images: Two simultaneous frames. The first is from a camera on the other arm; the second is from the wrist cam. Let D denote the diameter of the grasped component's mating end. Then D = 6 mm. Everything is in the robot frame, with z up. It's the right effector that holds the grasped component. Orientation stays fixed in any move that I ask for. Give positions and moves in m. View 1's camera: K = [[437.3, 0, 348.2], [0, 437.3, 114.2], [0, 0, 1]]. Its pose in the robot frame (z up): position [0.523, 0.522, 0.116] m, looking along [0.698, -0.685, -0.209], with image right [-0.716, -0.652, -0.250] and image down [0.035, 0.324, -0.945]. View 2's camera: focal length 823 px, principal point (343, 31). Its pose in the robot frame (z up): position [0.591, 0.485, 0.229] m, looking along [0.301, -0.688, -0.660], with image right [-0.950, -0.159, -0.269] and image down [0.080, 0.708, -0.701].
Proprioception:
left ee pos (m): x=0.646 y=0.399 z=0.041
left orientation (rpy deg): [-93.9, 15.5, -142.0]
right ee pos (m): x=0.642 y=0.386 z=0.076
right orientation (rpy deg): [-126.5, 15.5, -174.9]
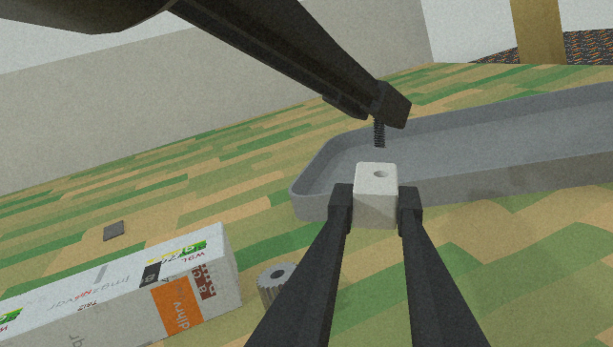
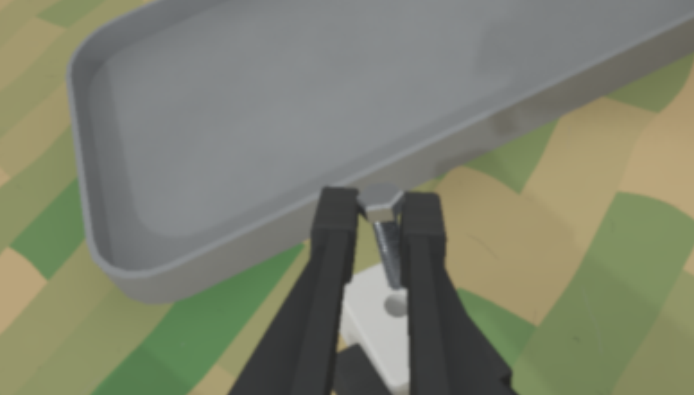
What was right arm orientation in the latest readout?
[-126.5, 15.5, -174.9]

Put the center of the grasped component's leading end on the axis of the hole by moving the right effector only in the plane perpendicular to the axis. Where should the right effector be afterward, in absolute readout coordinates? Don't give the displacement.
x=0.642 y=0.384 z=0.076
